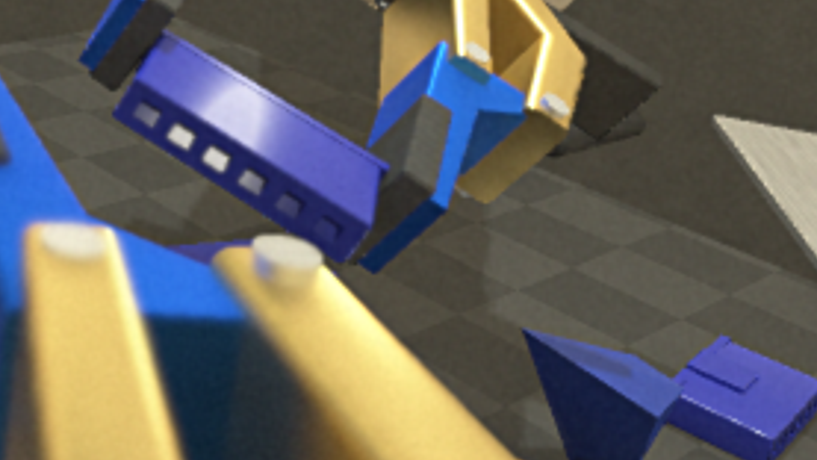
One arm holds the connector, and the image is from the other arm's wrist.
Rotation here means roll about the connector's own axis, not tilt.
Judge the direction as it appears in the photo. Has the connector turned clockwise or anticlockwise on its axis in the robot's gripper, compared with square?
Anticlockwise
